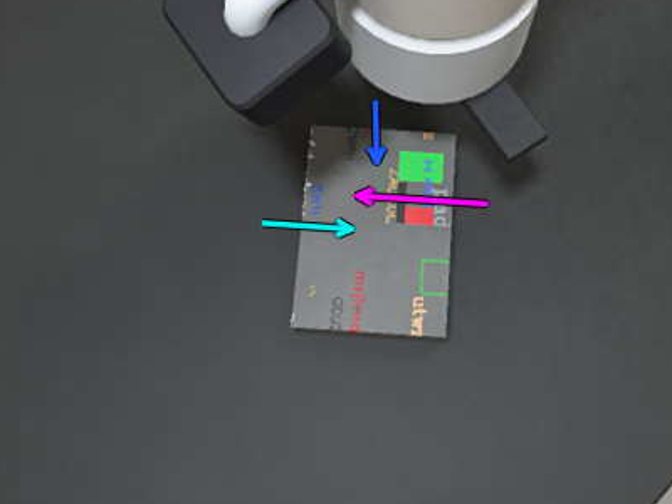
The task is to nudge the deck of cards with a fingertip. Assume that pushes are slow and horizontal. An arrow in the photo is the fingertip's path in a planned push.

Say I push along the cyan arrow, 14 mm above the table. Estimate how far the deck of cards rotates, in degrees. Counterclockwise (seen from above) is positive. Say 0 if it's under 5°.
0
